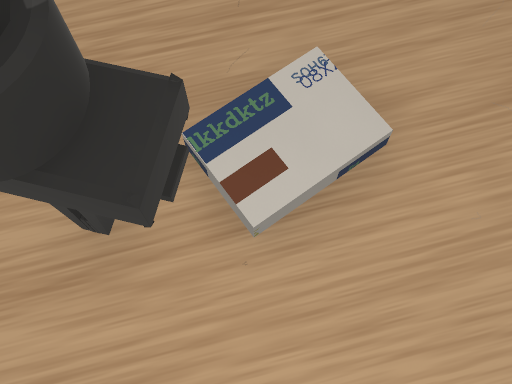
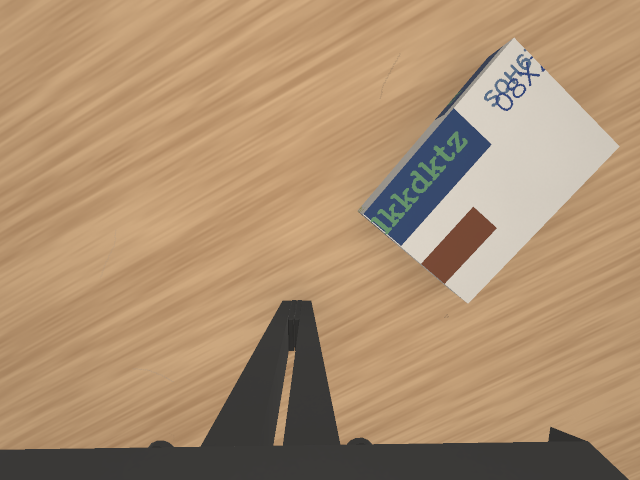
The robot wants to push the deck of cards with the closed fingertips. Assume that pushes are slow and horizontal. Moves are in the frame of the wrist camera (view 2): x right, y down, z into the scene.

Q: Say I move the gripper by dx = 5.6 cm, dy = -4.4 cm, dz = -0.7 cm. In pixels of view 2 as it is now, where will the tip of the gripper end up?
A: (415, 224)

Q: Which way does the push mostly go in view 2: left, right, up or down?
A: right

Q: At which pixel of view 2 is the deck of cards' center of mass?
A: (477, 181)

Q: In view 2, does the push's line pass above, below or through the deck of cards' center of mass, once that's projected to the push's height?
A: Through it

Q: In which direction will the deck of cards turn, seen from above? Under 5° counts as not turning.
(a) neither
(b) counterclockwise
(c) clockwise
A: a
